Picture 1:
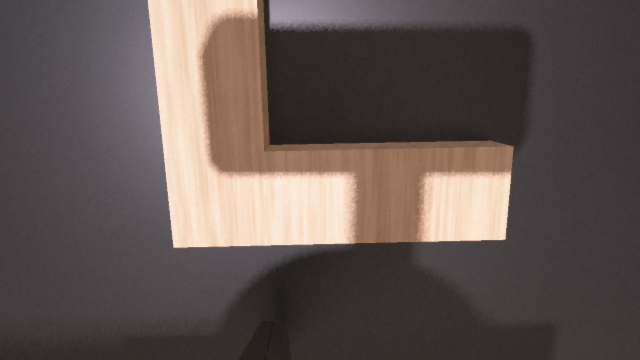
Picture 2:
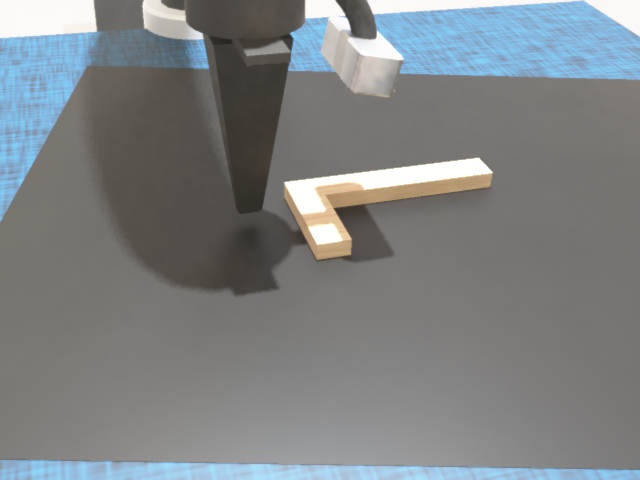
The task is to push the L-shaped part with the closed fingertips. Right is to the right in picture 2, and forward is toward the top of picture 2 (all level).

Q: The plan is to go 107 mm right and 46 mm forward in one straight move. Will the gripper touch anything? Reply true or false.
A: true
